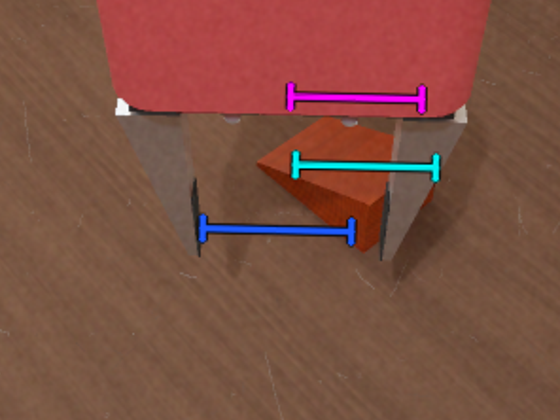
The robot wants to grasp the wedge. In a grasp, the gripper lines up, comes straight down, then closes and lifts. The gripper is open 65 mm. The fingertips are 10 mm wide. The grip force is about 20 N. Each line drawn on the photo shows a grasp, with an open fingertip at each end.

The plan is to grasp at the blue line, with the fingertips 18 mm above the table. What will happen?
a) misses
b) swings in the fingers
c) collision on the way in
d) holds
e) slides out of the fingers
c
